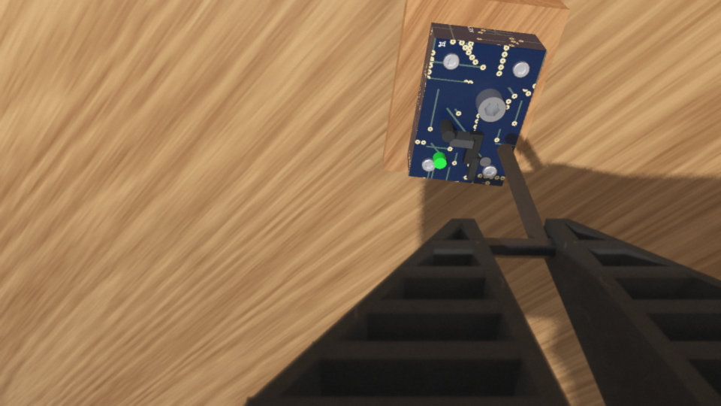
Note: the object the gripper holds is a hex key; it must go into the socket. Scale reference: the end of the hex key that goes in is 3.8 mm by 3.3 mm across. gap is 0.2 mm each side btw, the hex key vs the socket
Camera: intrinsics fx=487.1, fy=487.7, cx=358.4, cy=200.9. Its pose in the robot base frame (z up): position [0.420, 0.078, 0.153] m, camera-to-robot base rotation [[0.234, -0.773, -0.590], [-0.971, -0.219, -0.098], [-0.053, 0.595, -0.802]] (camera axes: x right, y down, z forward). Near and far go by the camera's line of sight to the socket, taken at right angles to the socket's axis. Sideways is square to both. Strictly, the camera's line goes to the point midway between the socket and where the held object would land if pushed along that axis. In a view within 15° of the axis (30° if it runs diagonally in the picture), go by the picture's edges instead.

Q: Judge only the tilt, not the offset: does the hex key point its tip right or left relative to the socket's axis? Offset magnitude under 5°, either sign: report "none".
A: none
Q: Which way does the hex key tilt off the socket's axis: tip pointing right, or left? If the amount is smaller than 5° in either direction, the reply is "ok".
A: ok
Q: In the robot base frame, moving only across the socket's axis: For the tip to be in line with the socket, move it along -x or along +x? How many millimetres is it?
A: +x, 0.4 mm
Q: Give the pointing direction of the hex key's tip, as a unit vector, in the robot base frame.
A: [0.04, 0.04, -1.00]
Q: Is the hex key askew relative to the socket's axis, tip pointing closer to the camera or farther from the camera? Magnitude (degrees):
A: Closer, 3.0°
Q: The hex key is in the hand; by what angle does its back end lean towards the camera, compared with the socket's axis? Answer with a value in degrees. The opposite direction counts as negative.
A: -3.0
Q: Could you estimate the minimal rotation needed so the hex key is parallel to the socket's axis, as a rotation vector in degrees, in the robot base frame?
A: [-2, 2, 0]
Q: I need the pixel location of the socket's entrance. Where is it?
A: (492, 109)
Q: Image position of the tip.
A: (504, 149)
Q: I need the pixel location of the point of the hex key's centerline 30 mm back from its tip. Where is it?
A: (536, 235)
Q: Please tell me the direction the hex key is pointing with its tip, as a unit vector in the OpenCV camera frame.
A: [0.02, -0.63, 0.78]
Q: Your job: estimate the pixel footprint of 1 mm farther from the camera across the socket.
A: 3.2
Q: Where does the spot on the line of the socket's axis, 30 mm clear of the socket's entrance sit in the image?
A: (514, 169)
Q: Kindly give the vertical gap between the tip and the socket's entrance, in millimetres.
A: 20.5 mm
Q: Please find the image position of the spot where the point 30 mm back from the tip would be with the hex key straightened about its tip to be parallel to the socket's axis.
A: (533, 229)
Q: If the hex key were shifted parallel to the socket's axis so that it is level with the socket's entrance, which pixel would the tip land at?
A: (490, 110)
